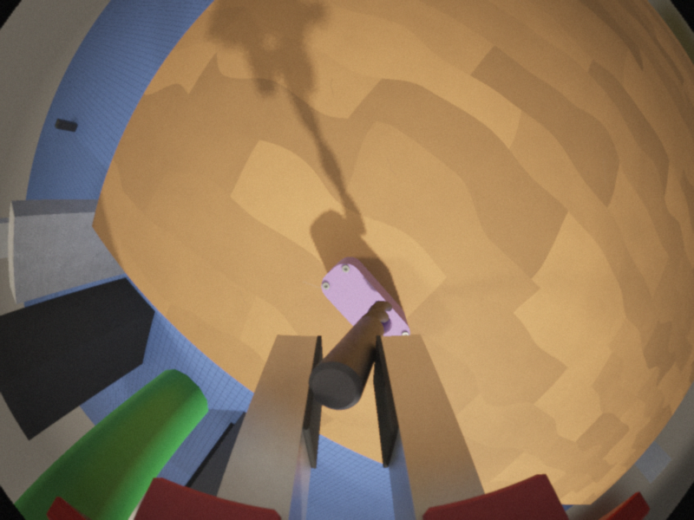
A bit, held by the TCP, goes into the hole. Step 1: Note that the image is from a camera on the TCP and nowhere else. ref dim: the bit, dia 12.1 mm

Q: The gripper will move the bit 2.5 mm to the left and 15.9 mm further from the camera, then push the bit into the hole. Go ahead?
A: Not yet. Swing the bit's back end 6 deg to the right and 10 deg further from the camera, pivoting on its leading end. Then make that move, and push it straight in.

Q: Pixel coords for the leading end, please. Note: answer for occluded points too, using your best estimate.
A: (383,306)

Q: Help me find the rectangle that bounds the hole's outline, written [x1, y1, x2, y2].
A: [370, 314, 391, 333]

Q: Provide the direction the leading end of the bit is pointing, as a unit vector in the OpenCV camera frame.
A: [0.23, 0.03, 0.97]

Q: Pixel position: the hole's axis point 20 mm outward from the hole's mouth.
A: (381,336)

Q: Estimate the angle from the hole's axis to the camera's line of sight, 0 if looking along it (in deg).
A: 23 deg

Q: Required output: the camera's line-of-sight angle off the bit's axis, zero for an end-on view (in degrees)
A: 10 deg

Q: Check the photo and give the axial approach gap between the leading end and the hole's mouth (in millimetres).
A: 8.5 mm

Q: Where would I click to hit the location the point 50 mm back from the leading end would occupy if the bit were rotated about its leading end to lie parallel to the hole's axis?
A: (385,340)

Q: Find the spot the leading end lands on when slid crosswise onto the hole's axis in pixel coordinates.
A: (380,328)

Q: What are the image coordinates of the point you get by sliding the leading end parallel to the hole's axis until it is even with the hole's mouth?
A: (382,302)
